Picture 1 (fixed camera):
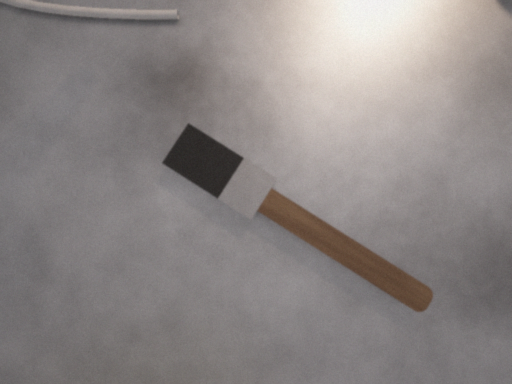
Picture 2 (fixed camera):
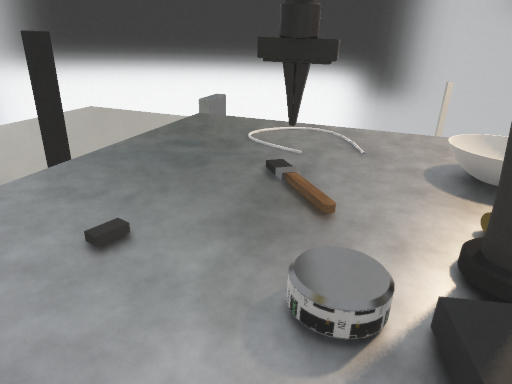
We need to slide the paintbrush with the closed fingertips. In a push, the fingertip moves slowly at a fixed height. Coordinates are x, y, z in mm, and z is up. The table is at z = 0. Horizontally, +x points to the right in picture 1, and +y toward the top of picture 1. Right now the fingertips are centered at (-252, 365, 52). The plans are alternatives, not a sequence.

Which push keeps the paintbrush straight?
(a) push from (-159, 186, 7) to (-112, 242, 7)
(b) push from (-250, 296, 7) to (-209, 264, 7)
(b)

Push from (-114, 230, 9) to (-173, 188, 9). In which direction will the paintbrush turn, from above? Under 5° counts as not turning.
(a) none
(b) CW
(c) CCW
b

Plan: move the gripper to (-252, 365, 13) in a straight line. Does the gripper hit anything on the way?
No.

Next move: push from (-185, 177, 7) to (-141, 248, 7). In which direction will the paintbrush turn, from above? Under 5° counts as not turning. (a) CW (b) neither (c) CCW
a

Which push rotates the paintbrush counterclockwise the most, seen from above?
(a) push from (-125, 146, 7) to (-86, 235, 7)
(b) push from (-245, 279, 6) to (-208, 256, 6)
(a)
